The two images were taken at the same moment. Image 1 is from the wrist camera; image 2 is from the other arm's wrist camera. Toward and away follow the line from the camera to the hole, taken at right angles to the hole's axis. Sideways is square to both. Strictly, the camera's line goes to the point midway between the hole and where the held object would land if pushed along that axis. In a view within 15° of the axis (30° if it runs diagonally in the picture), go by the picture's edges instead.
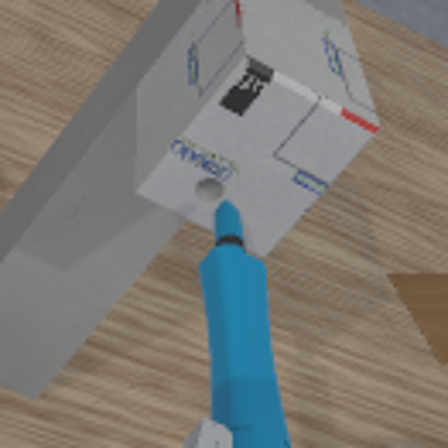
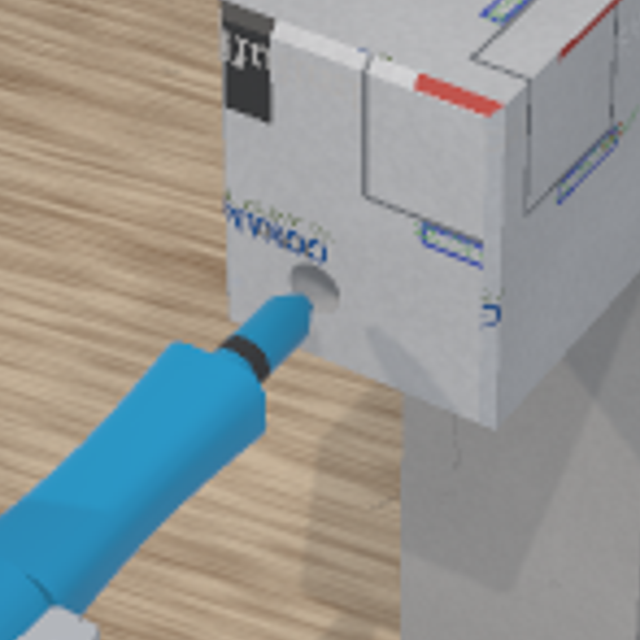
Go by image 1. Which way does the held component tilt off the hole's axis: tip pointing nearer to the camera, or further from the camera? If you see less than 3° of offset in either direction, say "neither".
neither

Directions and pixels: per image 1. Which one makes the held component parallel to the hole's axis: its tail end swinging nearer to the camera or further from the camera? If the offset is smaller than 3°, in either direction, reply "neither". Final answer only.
neither

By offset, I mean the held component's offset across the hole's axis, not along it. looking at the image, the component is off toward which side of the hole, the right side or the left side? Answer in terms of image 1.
the right side

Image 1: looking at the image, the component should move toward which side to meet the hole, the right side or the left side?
the left side

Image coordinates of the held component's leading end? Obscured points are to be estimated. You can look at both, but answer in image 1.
[225, 204]

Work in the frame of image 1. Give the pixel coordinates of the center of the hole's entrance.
[209, 189]

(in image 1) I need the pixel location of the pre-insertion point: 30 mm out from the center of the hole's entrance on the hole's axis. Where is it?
[222, 364]

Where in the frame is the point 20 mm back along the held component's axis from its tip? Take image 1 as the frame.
[237, 318]

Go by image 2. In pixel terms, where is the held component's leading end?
[302, 303]

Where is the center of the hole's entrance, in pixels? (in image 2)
[314, 288]

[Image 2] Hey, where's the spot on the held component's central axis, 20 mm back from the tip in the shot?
[152, 452]

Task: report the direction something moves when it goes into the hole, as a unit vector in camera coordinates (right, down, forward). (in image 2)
[0.50, -0.48, 0.72]

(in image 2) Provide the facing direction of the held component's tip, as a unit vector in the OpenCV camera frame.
[0.49, -0.49, 0.72]

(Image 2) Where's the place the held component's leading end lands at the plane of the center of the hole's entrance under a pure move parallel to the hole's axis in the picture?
[330, 276]

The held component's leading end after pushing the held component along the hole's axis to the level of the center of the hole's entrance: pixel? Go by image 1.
[224, 185]
